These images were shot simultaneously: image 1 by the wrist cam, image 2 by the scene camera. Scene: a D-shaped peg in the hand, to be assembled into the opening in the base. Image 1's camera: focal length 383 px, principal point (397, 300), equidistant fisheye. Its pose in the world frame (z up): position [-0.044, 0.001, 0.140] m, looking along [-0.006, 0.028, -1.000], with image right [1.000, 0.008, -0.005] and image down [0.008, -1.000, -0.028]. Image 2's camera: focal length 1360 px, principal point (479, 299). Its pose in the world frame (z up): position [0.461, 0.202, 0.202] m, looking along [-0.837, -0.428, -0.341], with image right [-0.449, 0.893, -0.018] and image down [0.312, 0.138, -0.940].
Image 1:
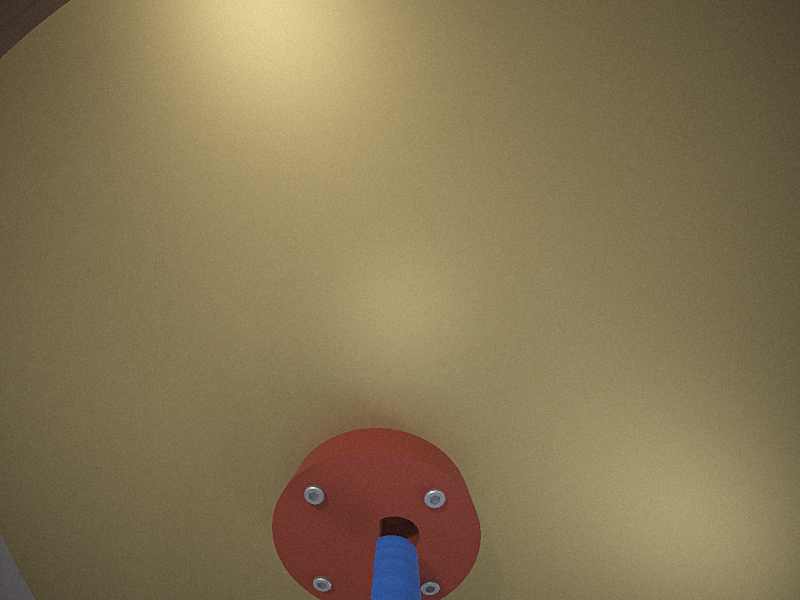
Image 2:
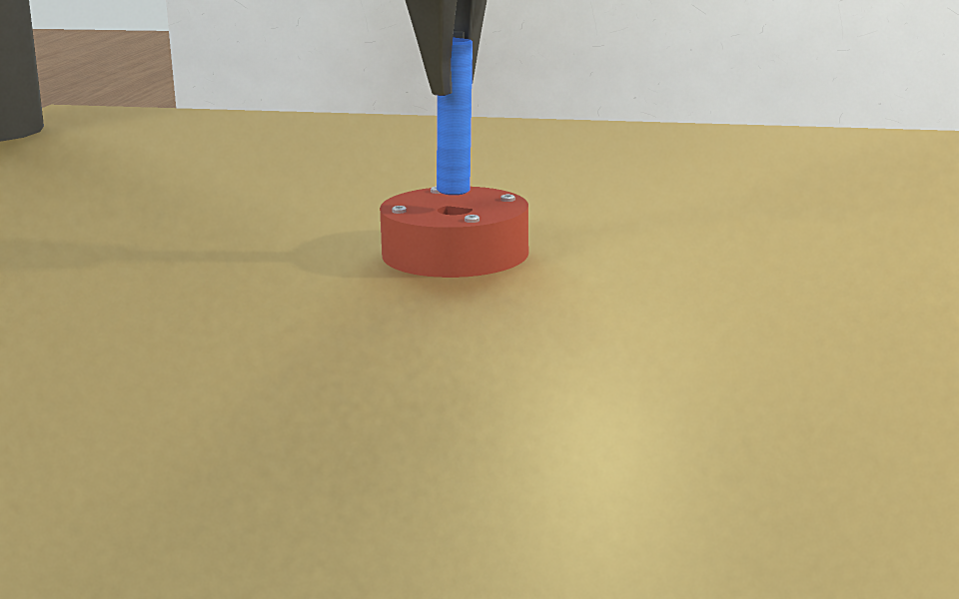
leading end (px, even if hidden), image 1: (391, 554)
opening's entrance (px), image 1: (394, 536)
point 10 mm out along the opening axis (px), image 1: (394, 555)
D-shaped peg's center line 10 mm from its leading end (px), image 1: (391, 573)
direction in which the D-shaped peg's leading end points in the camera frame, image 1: [0.00, 0.07, 1.00]
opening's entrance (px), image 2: (454, 210)
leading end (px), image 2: (453, 191)
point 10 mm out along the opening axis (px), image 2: (454, 187)
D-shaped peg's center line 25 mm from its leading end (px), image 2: (453, 135)
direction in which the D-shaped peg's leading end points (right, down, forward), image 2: [-0.02, 0.93, 0.36]
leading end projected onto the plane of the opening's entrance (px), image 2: (453, 209)
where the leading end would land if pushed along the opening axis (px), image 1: (392, 538)
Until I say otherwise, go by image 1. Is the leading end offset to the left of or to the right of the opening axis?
left
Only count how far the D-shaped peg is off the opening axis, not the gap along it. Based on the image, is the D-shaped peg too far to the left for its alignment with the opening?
Yes
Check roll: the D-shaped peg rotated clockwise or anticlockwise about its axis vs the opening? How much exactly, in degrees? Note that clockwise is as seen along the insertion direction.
0.0 deg
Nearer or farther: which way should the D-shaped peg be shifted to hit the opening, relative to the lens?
Nearer
